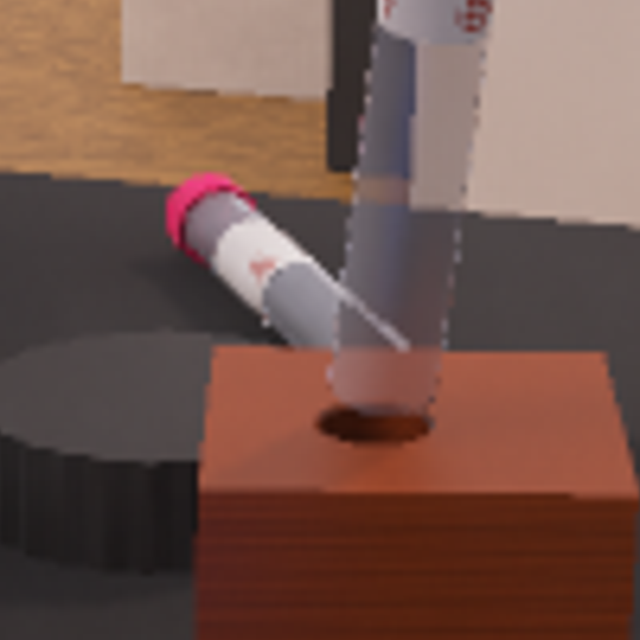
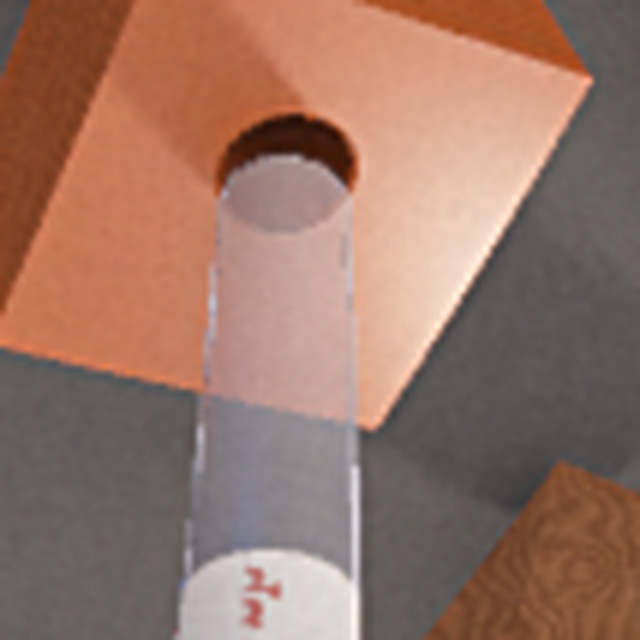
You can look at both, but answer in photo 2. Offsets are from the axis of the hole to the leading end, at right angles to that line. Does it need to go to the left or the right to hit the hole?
right

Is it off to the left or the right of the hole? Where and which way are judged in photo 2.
left

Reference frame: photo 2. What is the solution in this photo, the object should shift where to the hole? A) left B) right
B

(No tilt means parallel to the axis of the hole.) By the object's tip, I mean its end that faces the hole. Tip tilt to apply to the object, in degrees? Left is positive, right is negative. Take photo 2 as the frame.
+10.1°
